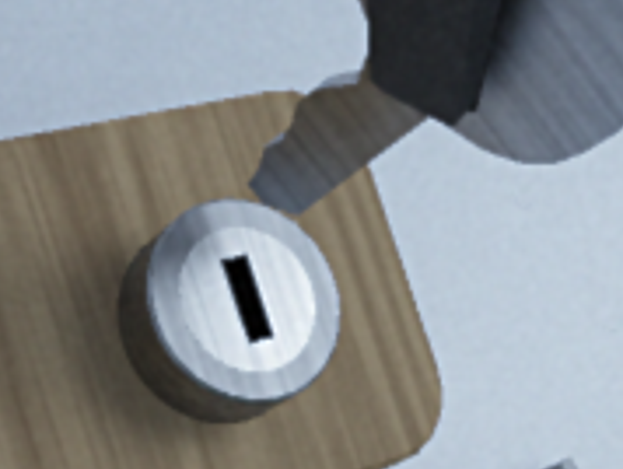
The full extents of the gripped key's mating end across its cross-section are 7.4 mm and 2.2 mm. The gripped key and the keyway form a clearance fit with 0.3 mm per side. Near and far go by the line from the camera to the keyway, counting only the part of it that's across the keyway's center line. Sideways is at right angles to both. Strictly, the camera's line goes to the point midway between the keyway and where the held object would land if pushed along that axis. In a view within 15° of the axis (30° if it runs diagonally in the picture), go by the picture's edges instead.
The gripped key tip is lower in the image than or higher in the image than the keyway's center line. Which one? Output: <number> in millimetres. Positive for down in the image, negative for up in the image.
-6.9
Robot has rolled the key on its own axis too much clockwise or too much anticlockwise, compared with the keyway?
anticlockwise
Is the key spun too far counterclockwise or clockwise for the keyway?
Counterclockwise
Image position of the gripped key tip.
[263, 187]
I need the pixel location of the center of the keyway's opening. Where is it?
[247, 299]
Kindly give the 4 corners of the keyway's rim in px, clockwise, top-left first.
[219, 259], [247, 253], [275, 338], [248, 345]
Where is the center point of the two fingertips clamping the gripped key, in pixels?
[453, 66]
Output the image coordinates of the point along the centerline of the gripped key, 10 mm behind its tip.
[317, 144]
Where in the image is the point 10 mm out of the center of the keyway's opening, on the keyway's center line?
[297, 263]
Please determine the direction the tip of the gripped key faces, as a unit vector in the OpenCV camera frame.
[-0.42, 0.17, 0.89]
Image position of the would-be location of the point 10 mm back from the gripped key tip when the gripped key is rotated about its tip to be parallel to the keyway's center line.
[315, 144]
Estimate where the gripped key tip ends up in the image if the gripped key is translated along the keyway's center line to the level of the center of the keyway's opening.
[237, 209]
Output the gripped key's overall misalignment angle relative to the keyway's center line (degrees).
1
